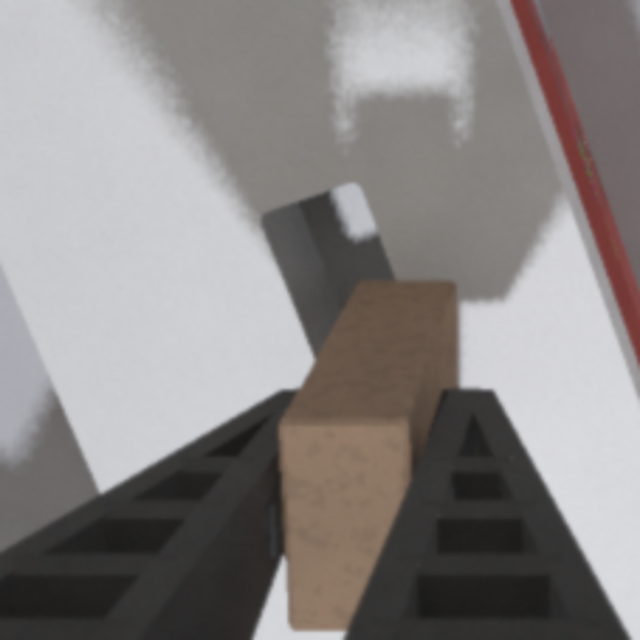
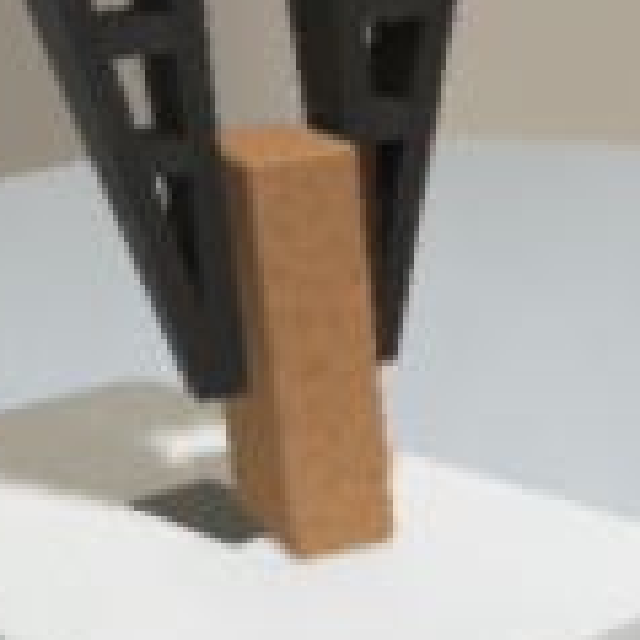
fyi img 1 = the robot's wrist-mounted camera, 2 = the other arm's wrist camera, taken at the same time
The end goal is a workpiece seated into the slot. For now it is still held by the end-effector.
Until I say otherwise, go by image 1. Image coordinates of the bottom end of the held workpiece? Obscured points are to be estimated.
x=409, y=364
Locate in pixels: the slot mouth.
x=340, y=283
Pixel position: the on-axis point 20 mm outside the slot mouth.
x=315, y=341
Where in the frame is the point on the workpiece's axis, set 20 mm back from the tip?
x=382, y=435
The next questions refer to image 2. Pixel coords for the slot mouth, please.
x=219, y=511
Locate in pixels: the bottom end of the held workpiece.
x=313, y=519
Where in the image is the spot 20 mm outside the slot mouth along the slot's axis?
x=203, y=332
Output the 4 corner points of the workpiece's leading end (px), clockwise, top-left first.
x=239, y=503, x=324, y=482, x=391, y=536, x=300, y=560
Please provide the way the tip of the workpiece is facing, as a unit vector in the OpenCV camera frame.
[0.08, 0.92, 0.39]
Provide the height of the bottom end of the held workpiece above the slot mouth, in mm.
1 mm
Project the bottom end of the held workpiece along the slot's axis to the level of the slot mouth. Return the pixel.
x=313, y=524
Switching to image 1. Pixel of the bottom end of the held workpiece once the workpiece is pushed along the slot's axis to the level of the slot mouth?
x=409, y=362
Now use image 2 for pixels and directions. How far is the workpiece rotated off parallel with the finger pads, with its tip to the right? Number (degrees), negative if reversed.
0.0
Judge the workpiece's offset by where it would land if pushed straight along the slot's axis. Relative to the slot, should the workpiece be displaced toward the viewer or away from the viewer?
Away from the viewer
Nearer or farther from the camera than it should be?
nearer
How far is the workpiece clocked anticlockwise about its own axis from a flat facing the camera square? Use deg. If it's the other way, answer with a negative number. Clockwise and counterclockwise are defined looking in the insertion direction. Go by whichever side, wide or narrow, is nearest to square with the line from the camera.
18.5
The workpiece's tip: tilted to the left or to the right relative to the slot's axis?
Right
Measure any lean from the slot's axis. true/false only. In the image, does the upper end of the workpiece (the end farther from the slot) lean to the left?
true
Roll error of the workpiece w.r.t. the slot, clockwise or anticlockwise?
Clockwise
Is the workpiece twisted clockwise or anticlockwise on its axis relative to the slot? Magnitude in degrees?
Clockwise, 18.7°
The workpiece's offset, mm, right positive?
10 mm
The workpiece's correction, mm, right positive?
-10 mm
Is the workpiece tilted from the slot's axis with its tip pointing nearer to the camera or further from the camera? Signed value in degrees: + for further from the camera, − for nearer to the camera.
1.9
